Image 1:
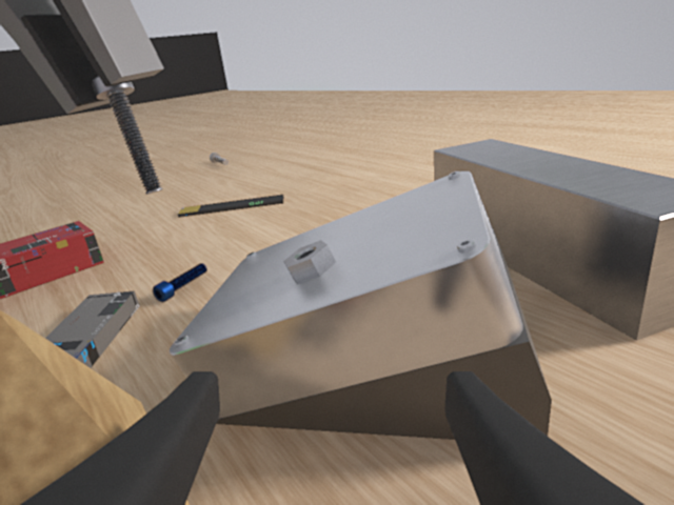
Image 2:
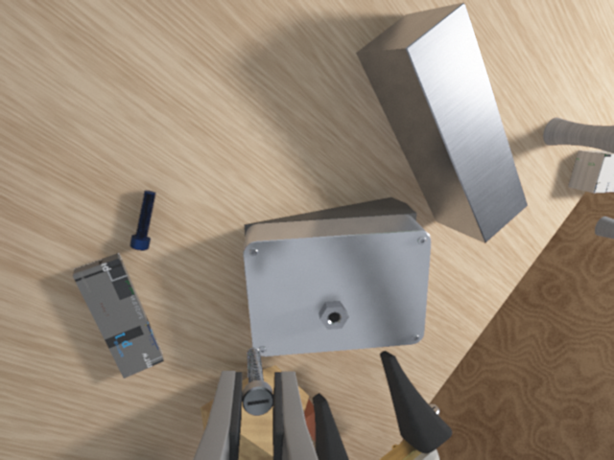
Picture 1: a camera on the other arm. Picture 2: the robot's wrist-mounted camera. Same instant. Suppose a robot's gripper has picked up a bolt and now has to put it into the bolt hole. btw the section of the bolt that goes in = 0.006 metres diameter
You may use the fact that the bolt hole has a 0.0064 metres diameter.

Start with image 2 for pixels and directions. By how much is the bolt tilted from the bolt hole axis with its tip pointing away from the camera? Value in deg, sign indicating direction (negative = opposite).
10
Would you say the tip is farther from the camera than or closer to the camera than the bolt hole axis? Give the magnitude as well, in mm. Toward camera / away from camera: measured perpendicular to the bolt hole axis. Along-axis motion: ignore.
11 mm closer
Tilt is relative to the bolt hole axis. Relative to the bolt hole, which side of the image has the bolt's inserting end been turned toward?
Left
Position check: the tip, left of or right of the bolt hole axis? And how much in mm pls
41 mm left
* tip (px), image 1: (154, 192)
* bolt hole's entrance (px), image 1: (304, 253)
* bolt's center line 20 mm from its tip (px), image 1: (131, 132)
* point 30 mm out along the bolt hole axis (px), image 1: (257, 164)
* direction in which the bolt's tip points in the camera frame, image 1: [0.31, 0.94, 0.17]
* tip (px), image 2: (253, 353)
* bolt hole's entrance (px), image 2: (334, 318)
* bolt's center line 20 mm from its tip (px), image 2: (255, 376)
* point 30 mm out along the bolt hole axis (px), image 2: (344, 354)
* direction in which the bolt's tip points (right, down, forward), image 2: [-0.14, -0.17, 0.97]
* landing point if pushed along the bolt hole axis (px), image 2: (255, 310)
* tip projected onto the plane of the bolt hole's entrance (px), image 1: (210, 280)
